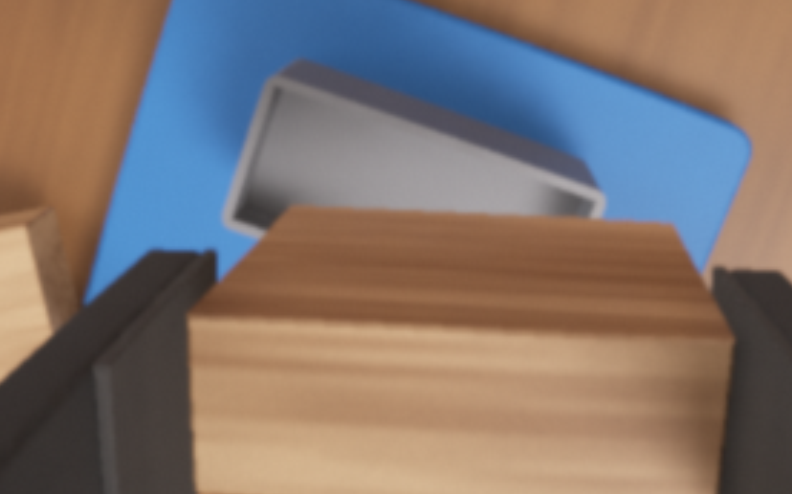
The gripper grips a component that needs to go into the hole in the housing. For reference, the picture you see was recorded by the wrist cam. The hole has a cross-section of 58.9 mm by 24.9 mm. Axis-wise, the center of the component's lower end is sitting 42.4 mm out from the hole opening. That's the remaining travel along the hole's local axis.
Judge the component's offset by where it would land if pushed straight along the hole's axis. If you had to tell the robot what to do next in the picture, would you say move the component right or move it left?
I'd say move it left.
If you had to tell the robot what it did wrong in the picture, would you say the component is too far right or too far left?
I'd say it's too far right.
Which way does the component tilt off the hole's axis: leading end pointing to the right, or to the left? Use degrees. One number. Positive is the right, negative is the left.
+3
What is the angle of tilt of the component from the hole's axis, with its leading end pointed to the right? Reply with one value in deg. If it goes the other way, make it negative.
+3
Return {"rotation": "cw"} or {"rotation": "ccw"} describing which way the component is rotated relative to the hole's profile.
{"rotation": "ccw"}
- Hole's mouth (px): (412, 209)
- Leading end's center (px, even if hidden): (479, 278)
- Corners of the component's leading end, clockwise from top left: (296, 207), (669, 224), (659, 347), (296, 330)
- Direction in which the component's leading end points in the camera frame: [0.01, -0.28, 0.96]
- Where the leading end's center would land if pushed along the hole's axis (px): (476, 211)
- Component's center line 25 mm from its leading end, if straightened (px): (481, 334)
